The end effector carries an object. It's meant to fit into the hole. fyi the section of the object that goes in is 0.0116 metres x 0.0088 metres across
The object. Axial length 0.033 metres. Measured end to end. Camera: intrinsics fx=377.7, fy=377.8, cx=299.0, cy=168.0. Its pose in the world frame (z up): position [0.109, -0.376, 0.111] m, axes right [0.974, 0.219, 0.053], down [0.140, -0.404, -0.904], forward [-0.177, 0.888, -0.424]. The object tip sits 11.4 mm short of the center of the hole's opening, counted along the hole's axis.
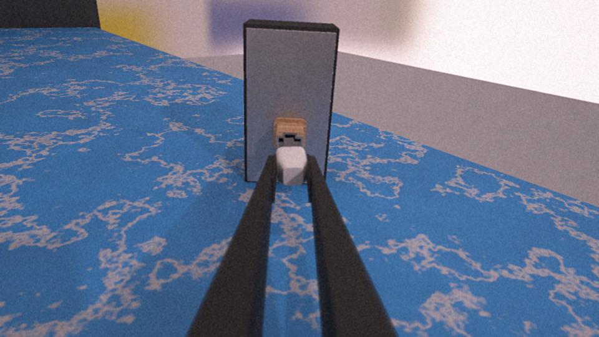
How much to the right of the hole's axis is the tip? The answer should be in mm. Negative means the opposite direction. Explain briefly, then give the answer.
Tip at [288, 147], hole at [289, 144]
Gap along the axis ≈ 11.4 mm
Pushed straight in, it lands at [288, 139]
Its miss has a component of 1.0 px to the left
Scale that way ≈ 1.84 px/mm
Offset = 1.0 / 1.84 = 0.5 mm
=> -0.5
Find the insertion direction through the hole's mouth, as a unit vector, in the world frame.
[-0.24, 0.97, 0.00]
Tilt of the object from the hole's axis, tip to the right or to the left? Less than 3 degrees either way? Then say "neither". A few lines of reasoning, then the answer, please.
Tip at [288, 147]
30 mm back along its center line: [292, 173]
If it were straight, that would be at [287, 173]
The difference has a component of 4.8 px to the right
At about 2.26 px/mm, that's 4.8 / 2.26 = 2.1 mm
Its back end leans asin(2.1 / 30) = 4° that way, so its tip points to the left
=> Left
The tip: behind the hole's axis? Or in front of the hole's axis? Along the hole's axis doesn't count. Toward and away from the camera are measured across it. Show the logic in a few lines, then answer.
Tip at [288, 147], hole at [289, 144]
Gap along the axis ≈ 11.4 mm
Pushed straight in, it lands at [288, 139]
Its miss has a component of 4.7 px toward the viewer
Scale that way ≈ 1.72 px/mm
Offset = 4.7 / 1.72 = 2.7 mm
=> In front
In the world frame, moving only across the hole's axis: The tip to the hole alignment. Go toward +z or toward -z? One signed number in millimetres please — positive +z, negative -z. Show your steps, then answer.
Move to the right ≈ 0.6 mm, along [0.97, 0.24, 0.03]
Move away from the viewer ≈ 2.8 mm, along [0.03, 0.01, -1.00]
z: 0.6 × 0.03 + 2.8 × -1.0 = -2.8 mm
=> -2.8
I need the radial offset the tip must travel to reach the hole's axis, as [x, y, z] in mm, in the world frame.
[0.6, 0.2, -2.7]
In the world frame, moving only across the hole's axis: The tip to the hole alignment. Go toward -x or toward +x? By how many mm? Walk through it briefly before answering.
Move to the right ≈ 0.6 mm, along [0.97, 0.24, 0.03]
Move away from the viewer ≈ 2.8 mm, along [0.03, 0.01, -1.00]
x: 0.6 × 0.97 + 2.8 × 0.03 = 0.7 mm
=> +x, 0.7 mm
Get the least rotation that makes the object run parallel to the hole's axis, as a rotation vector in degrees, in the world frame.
[0, 0, -4]
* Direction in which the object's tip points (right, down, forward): [-0.09, -0.43, 0.90]
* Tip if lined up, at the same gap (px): [289, 152]
